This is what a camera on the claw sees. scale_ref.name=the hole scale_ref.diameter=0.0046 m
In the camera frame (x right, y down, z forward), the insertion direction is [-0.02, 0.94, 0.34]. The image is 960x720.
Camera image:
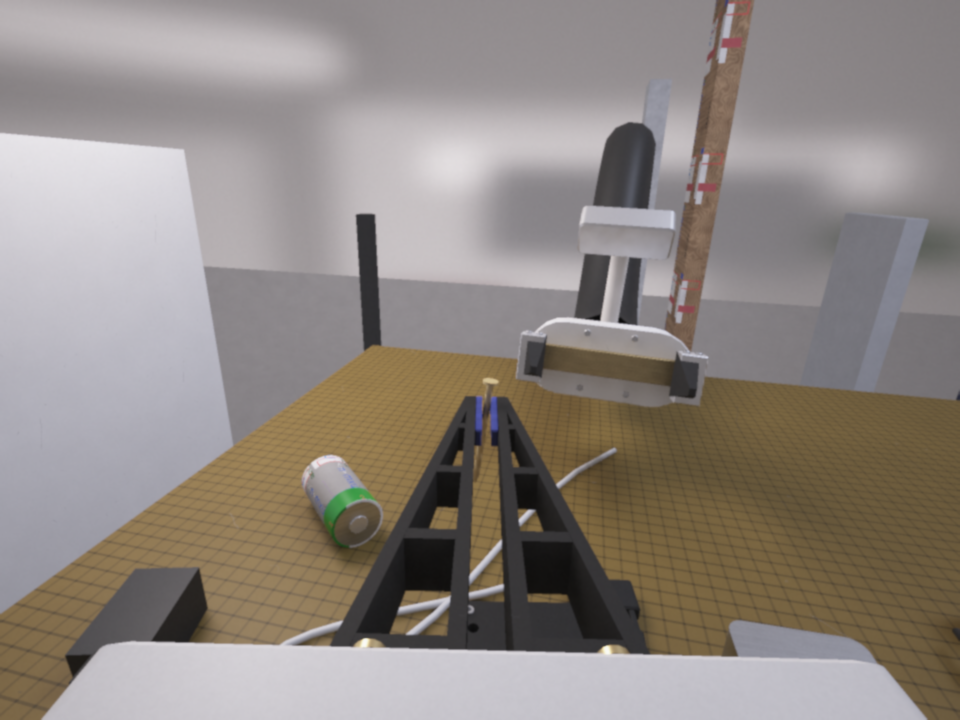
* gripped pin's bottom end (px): [475, 482]
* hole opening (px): [473, 627]
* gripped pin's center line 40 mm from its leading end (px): [490, 383]
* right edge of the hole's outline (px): [478, 628]
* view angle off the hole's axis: 41°
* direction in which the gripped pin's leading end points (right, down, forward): [-0.14, 0.95, 0.28]
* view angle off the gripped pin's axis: 60°
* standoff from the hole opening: 6.5 cm
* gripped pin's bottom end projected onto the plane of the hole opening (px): [471, 614]
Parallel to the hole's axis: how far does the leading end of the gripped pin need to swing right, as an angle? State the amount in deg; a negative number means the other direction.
7
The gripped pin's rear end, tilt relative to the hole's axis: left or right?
right
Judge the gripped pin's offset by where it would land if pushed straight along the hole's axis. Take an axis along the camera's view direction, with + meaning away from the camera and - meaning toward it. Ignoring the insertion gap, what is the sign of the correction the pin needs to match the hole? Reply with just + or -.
-
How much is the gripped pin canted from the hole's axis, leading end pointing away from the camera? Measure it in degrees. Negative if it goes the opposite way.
-3
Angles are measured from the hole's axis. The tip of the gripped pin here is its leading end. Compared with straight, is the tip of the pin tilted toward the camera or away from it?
The tip is tilted 3° toward the camera.
